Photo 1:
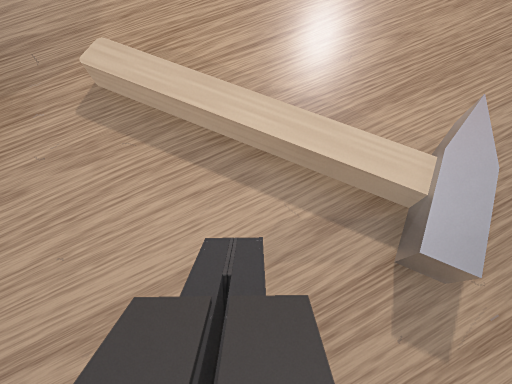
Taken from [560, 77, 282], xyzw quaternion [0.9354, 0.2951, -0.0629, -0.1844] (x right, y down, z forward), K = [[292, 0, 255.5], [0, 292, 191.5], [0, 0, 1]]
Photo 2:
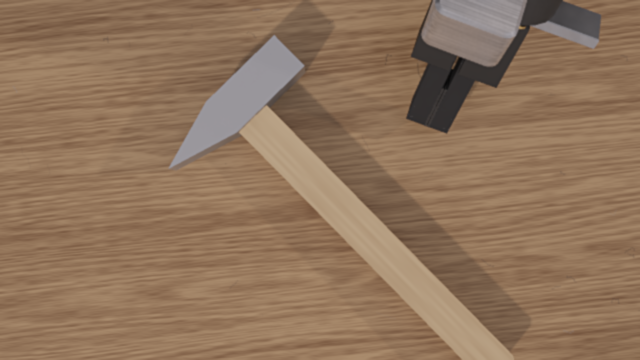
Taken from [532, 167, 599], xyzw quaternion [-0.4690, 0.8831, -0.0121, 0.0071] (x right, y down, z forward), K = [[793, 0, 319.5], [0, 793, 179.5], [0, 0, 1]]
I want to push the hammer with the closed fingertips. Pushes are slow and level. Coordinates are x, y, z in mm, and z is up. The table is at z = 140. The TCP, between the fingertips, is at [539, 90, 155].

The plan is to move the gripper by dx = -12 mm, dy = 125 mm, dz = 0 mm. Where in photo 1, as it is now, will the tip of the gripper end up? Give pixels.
[349, 62]

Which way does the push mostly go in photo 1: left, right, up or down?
up

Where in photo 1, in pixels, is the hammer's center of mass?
[420, 184]

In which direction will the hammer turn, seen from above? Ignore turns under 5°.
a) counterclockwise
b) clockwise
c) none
b

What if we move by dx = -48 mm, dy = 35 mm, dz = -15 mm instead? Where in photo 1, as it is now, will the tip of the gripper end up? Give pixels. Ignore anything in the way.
[205, 157]
